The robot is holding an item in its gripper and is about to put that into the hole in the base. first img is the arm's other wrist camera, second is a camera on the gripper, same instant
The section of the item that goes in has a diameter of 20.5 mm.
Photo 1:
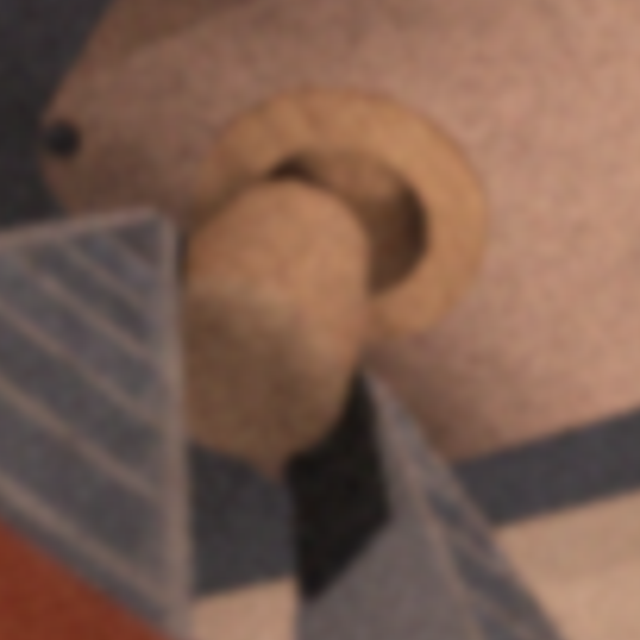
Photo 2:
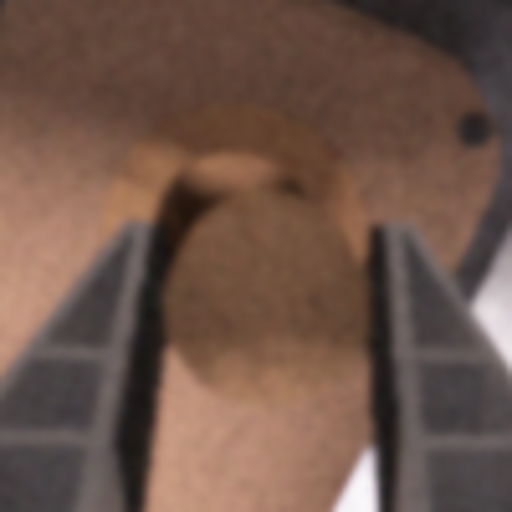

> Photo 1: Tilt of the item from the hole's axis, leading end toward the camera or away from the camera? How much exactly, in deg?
away, 0.5°

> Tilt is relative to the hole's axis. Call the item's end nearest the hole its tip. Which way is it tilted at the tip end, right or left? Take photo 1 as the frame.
right

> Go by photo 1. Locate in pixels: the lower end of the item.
[293, 247]

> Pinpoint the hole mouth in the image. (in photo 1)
[338, 225]

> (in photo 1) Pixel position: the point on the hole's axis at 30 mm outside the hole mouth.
[293, 393]

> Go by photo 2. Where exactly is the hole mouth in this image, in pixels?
[233, 235]

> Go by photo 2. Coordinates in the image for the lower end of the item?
[265, 257]

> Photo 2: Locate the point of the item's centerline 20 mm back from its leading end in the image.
[267, 303]

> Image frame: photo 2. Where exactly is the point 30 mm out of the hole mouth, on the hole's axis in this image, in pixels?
[207, 306]

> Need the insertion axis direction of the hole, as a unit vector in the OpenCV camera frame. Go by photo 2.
[0.04, -0.30, 0.95]

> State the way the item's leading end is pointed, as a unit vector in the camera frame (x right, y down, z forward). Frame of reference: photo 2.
[-0.04, -0.28, 0.96]

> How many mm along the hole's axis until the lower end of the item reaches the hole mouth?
9.6 mm

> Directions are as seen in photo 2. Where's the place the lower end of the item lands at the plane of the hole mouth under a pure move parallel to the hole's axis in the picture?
[270, 237]

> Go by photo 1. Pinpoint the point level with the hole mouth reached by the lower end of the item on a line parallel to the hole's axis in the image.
[307, 199]
